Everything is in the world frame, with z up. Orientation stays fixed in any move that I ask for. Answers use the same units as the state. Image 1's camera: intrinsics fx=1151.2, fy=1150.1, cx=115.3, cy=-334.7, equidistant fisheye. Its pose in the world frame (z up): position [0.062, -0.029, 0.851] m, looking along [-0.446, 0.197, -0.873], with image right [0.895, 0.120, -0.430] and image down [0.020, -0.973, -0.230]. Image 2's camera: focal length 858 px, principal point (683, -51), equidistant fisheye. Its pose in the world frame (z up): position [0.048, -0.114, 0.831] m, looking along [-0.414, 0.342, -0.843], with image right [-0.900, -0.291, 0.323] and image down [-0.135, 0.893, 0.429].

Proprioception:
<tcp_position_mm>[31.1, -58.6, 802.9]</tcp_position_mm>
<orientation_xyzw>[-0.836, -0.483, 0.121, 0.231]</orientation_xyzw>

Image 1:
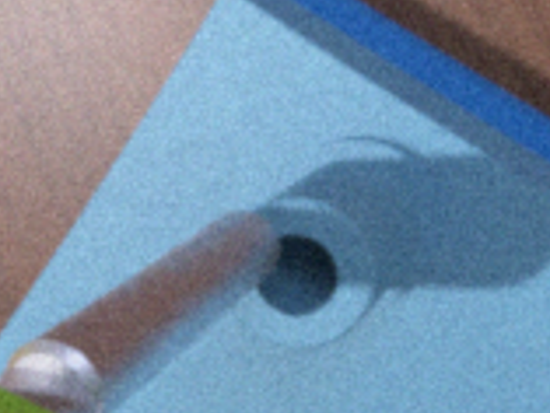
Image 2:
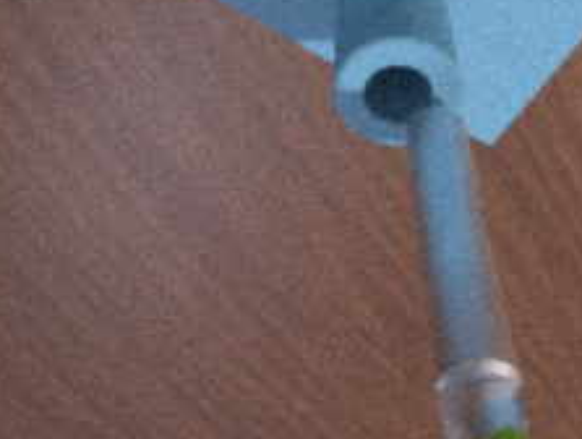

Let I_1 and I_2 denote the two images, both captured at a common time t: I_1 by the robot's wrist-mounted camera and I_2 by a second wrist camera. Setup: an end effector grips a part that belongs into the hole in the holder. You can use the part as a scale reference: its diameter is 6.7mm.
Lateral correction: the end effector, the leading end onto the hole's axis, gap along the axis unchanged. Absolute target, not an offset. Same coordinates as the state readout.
[35.5, -61.2, 802.9]
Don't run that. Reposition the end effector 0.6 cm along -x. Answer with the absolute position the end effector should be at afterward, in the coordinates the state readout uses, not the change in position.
[25.1, -58.6, 802.9]
